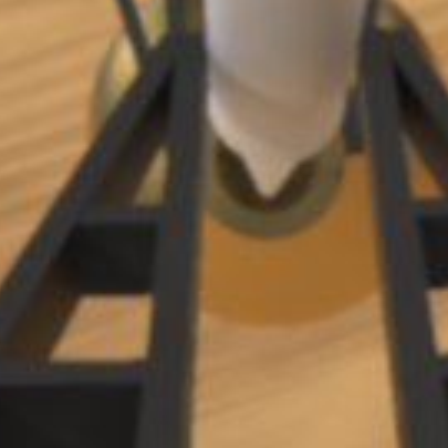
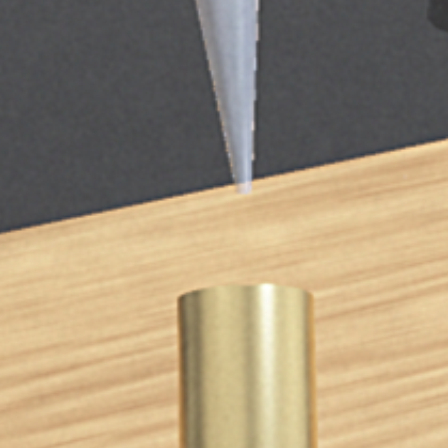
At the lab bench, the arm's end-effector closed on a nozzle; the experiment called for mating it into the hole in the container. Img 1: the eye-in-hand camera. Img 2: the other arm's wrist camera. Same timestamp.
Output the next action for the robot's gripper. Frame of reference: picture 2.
Swing the nozzle's back end 4.0° to the right and 17.7° away from the viewer, pivoting on its tip. Move the nozzle 1.9 mm toward the viewer. Then push it straight in.
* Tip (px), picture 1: (268, 186)
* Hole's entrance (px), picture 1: (266, 159)
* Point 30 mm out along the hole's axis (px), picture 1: (264, 178)
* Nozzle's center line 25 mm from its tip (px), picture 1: (274, 112)
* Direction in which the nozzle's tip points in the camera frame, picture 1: [0.00, 0.42, 0.91]
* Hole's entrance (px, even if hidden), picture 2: (245, 299)
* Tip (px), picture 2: (243, 193)
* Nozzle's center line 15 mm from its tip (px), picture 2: (233, 67)
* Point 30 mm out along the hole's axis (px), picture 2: (241, 57)
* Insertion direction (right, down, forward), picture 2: [0.01, 0.99, -0.15]
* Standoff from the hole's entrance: 13.4 mm
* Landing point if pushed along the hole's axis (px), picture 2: (245, 302)
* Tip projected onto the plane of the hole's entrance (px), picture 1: (269, 177)
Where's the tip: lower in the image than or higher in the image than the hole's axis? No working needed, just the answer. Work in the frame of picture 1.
Lower
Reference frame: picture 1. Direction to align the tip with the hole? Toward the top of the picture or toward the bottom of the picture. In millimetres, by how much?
1.8 mm up
